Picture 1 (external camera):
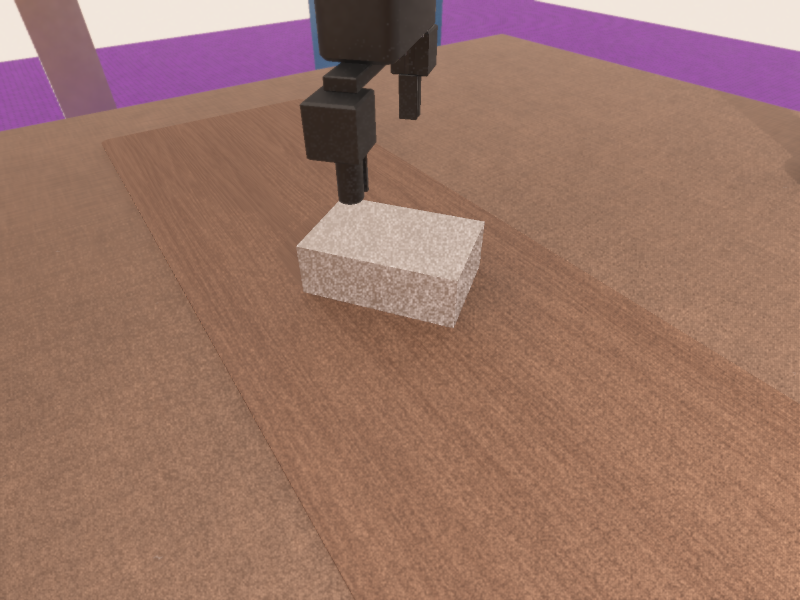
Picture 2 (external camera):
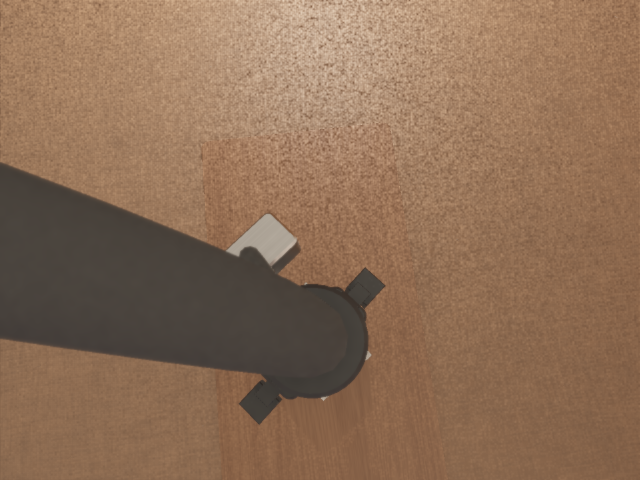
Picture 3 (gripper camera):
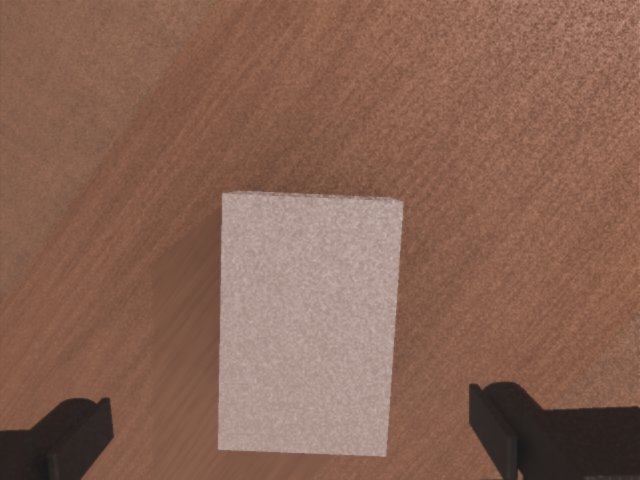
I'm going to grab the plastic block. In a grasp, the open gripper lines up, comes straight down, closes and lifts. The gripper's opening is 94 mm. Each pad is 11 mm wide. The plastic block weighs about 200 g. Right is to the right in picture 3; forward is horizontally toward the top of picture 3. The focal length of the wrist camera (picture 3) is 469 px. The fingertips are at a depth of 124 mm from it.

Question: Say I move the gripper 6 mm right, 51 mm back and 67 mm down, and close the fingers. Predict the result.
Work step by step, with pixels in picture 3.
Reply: Open fingertips: (202, 451) and (426, 443)
Their height above the table: 19 mm
Way in: clear.
The fingers overlap it by 15 mm from their tips.
They meet a corner or a slope.
That's too steep for friction to hold.
Answer: It slips out as the fingers close.
